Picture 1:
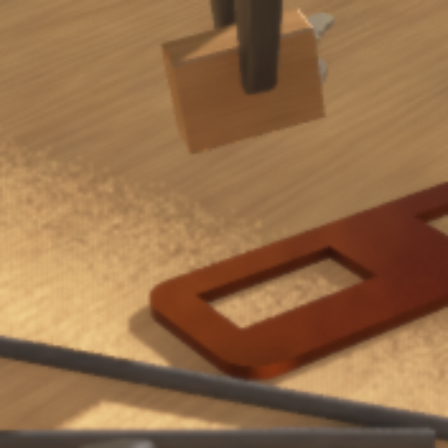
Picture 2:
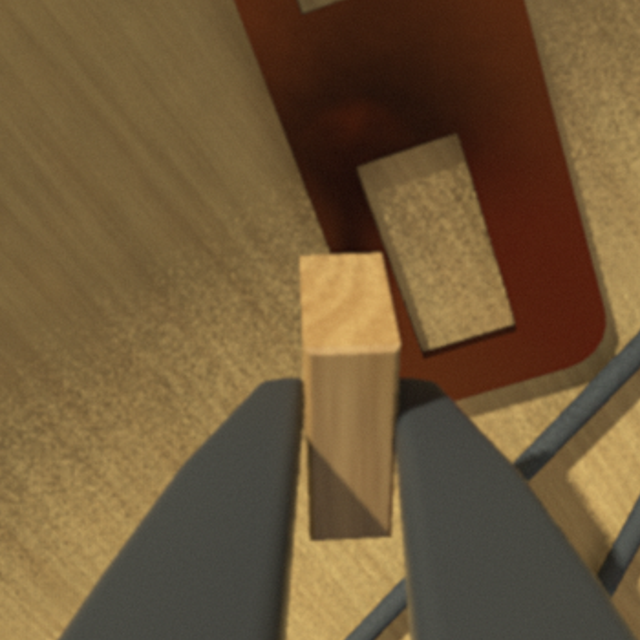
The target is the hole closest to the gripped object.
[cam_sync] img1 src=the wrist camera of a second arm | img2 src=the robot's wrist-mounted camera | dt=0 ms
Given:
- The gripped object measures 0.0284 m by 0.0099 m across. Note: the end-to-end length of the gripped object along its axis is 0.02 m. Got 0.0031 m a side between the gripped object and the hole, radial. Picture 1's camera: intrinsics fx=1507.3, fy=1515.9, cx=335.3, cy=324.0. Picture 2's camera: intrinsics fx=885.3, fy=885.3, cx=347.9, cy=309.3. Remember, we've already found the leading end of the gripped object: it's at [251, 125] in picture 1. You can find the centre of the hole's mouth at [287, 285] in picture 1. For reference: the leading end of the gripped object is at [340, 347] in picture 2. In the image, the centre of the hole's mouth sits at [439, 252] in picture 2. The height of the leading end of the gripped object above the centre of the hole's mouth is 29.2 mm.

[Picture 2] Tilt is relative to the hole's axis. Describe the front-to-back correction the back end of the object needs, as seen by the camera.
Leaning toward the camera
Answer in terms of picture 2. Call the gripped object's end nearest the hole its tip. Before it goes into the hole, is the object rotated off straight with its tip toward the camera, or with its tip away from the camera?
It's rotated with its tip toward the camera.
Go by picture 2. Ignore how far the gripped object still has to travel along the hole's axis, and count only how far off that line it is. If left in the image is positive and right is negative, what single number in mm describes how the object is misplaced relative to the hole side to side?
+15.1 mm
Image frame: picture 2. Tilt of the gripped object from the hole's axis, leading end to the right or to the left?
left
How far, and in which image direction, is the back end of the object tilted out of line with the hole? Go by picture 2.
4° to the right
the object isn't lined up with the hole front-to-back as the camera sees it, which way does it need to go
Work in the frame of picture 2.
forward, toward the camera
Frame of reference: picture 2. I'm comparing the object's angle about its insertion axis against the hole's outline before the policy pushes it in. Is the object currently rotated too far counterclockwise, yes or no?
No.
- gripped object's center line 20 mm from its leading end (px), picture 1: [237, 37]
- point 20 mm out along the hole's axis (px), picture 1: [287, 196]
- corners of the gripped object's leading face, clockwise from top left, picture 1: [181, 133], [308, 98], [322, 118], [193, 154]
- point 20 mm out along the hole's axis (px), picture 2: [450, 301]
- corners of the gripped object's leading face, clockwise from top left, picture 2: [304, 257], [376, 255], [371, 426], [308, 429]
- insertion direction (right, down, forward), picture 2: [0.02, -0.40, 0.92]
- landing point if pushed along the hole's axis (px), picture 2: [345, 268]
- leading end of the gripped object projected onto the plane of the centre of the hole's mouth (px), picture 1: [253, 253]
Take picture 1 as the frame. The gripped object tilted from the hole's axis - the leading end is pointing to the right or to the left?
right
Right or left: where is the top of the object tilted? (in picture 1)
left
